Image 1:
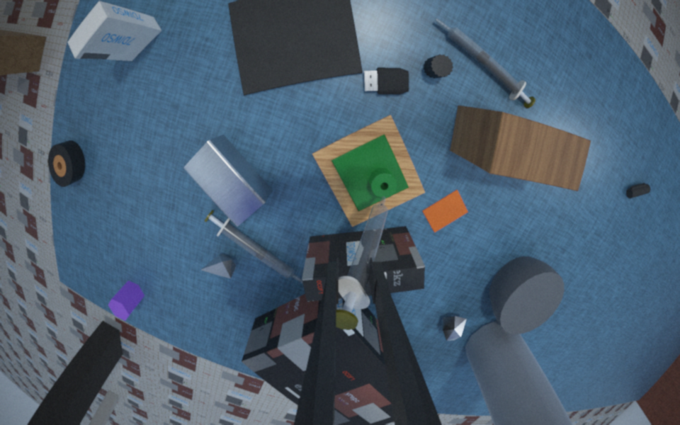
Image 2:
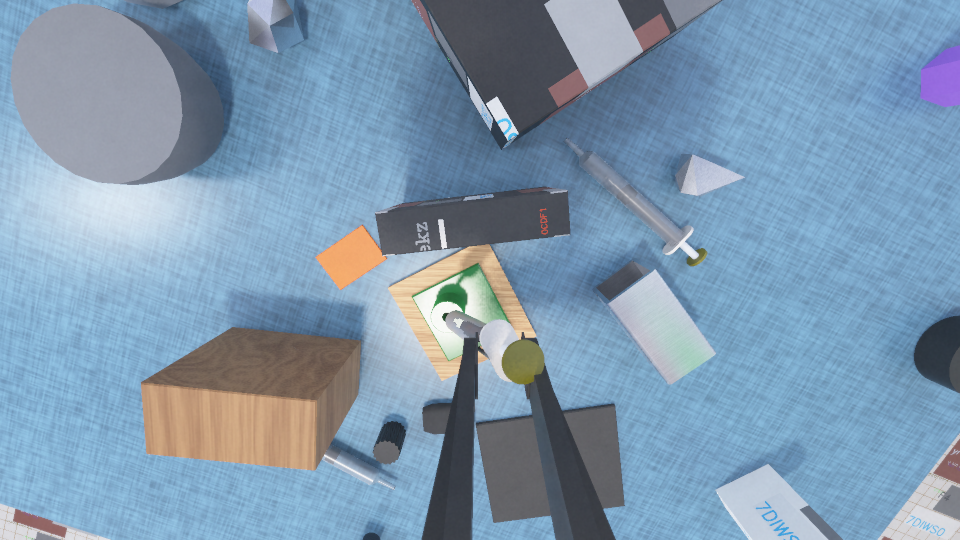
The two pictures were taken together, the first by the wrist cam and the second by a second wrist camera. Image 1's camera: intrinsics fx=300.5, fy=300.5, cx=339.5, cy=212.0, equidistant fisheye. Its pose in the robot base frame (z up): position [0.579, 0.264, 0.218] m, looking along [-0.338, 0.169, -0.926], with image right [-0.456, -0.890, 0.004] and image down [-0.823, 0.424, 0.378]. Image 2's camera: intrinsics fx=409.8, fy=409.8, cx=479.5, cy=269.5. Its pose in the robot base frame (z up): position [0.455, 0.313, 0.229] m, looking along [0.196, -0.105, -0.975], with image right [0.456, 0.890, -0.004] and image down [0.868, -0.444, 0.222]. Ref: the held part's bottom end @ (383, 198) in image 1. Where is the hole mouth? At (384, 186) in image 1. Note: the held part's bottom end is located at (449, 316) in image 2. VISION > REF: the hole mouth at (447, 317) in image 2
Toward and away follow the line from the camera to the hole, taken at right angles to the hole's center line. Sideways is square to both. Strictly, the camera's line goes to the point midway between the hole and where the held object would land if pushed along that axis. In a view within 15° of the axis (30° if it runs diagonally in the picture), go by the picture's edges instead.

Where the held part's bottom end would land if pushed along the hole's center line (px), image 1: (381, 192)
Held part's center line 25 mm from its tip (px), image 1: (376, 219)
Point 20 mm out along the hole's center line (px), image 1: (389, 195)
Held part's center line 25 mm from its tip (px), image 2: (460, 323)
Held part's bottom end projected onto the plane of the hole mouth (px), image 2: (451, 309)
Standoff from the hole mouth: 11.8 mm
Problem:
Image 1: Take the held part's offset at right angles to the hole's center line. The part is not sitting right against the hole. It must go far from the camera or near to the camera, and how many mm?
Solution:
Near to the camera, by 3.1 mm.
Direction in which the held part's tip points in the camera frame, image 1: [0.28, -0.54, 0.80]
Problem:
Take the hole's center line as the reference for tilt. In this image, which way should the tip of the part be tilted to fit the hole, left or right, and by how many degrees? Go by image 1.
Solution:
Left, 20 degrees
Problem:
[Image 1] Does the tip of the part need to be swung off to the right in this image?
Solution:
No.
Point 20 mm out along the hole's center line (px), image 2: (444, 331)
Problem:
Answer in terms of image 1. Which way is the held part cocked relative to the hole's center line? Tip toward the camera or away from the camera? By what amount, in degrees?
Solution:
Toward, 4°
